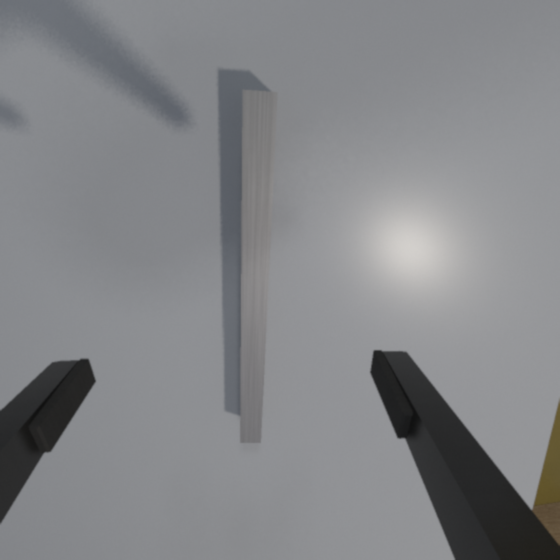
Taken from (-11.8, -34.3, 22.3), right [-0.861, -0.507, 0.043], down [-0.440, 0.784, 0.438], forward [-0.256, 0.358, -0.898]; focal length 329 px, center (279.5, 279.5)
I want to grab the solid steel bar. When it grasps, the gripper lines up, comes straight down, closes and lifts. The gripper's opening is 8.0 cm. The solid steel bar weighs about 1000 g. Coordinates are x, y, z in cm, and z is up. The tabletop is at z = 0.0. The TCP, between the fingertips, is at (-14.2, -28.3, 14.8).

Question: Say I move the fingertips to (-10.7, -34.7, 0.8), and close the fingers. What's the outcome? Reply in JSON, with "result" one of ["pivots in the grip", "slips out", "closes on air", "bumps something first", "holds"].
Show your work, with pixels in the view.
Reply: Open fingertips: (179, 101) and (318, 101)
Their height above the table: 0.8 cm
Way in: clear.
The fingers overlap it by 2.0 cm from their tips.
Width at the pads: 1.8 cm
Once gripped, the pads press on it head-on.
Weight: about 1000 g
Center of mass: (254, 301), 13.0 cm horizontally from the middle of where it's gripped
That's more twist than the pads can resist.
Answer: {"result": "pivots in the grip"}

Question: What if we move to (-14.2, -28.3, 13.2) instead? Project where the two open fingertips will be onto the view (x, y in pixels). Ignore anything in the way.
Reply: (116, 335) and (357, 329)

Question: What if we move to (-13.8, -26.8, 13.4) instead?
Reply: (86, 367) and (322, 360)

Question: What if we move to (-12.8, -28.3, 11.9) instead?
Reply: (91, 298) and (317, 293)

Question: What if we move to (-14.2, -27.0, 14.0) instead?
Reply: (92, 380) and (340, 372)

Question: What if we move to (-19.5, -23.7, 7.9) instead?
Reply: (219, 375) and (359, 371)

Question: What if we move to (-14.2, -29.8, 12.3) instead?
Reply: (140, 289) and (376, 284)

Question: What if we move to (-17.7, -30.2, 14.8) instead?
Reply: (234, 368) and (501, 360)

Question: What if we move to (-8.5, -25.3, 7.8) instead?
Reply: (20, 265) and (193, 262)
